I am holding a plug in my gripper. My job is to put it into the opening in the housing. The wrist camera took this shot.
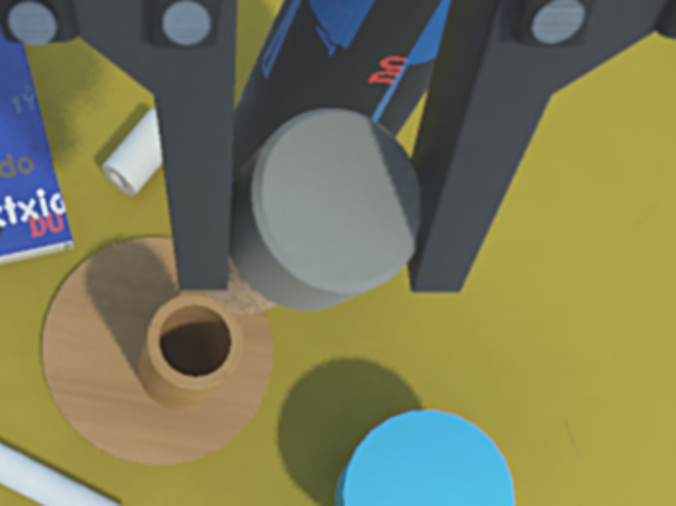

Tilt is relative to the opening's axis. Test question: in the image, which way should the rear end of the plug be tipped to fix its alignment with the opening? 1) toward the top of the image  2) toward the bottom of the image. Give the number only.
1
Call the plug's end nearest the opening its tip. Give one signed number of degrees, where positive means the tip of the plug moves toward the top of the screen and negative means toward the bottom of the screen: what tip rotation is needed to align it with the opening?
-1.9
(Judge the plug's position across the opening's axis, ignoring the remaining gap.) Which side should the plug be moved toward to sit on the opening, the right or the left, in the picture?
left
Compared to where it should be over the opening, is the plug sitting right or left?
right
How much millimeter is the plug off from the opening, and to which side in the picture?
1.6 mm to the right
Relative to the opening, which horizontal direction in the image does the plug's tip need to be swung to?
Right
